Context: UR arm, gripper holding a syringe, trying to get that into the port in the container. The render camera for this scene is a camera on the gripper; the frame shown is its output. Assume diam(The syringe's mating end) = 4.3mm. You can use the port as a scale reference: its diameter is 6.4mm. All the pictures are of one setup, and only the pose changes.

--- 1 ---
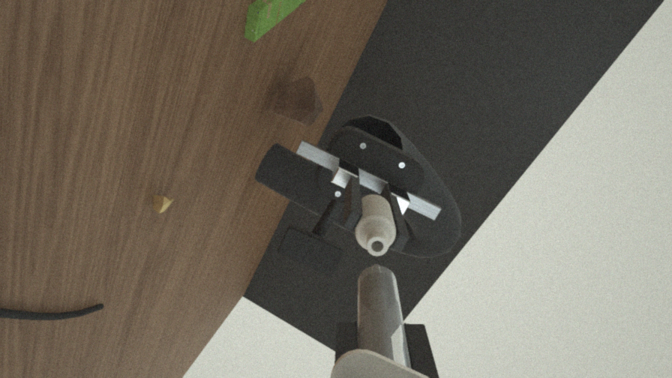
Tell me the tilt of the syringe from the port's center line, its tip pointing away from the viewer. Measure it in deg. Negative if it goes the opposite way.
+2
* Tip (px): (375, 267)
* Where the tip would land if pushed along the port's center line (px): (372, 241)

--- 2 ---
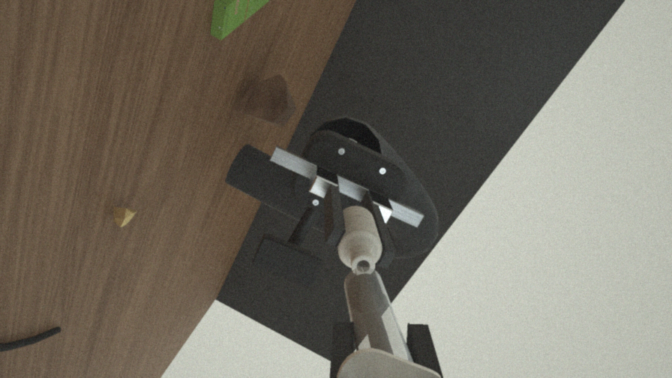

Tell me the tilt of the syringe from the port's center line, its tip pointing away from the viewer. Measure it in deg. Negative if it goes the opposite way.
+3
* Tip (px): (358, 269)
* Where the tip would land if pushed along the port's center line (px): (357, 260)

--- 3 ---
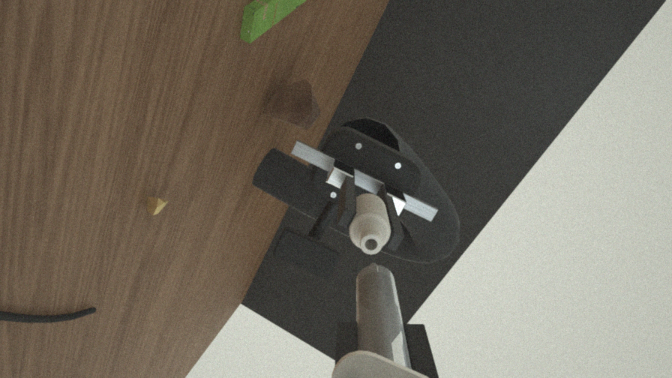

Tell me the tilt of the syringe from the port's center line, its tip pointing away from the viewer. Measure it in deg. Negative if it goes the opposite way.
0
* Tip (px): (373, 266)
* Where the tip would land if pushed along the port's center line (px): (371, 244)

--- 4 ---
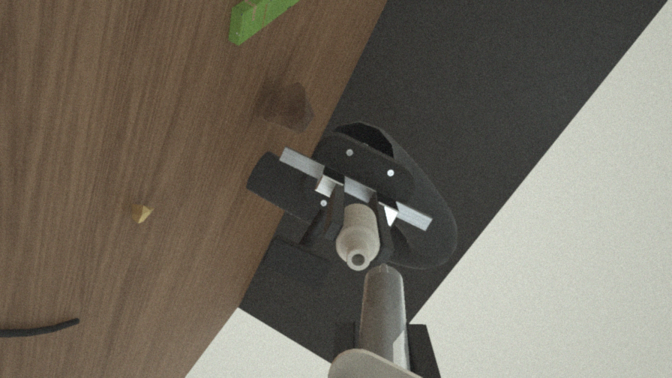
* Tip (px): (383, 266)
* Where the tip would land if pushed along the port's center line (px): (382, 257)

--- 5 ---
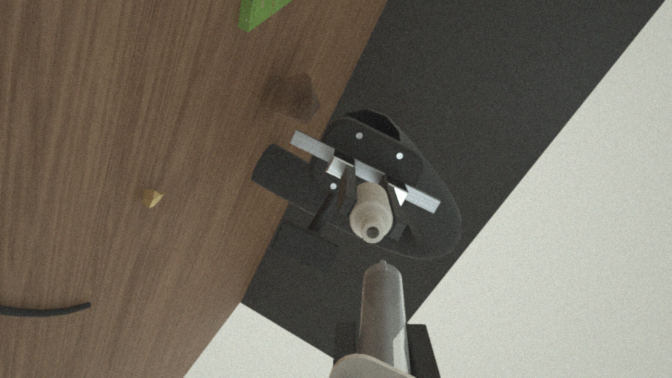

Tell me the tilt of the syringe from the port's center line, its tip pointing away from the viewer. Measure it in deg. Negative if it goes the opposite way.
-2
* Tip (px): (382, 263)
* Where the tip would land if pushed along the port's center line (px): (379, 246)

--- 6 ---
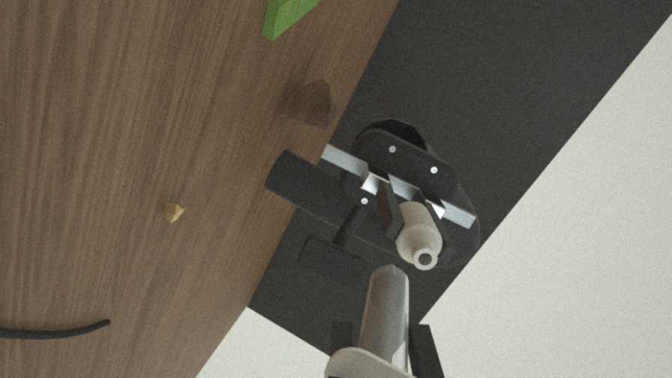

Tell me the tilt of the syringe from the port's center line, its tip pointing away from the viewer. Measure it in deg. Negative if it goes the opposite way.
+2
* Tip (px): (391, 267)
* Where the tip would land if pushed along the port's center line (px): (390, 261)
